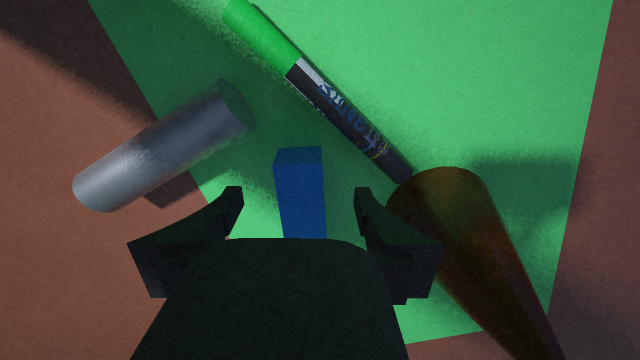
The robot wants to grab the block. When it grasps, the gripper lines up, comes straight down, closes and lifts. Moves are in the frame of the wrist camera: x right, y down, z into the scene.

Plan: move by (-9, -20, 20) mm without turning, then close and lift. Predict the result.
It's held firmly, and lifts cleanly.
